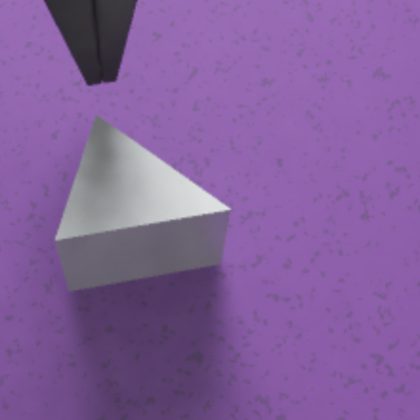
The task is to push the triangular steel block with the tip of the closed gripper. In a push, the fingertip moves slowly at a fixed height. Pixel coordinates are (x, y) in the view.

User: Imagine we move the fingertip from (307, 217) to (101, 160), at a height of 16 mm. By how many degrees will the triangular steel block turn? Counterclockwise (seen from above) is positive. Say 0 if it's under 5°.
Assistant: 11
